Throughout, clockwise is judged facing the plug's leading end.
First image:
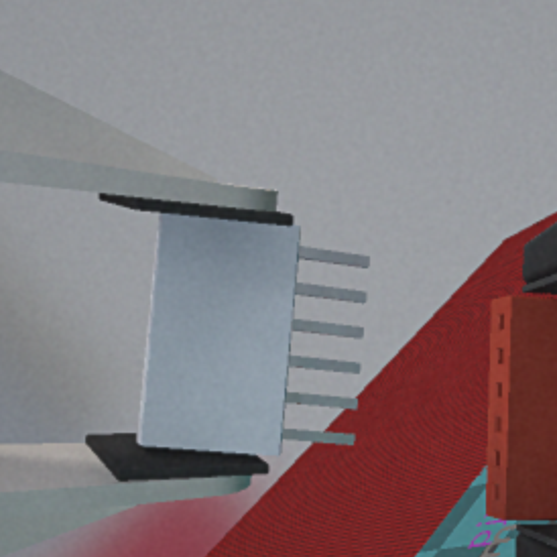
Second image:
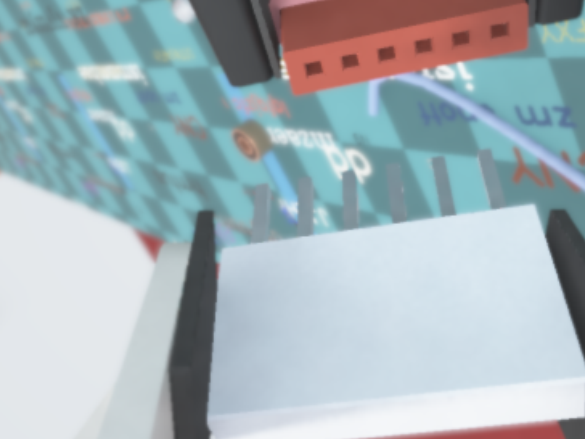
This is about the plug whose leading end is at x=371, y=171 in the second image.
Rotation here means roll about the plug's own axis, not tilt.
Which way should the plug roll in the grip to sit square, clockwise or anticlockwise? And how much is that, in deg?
14° anticlockwise
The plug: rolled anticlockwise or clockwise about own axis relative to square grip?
Clockwise
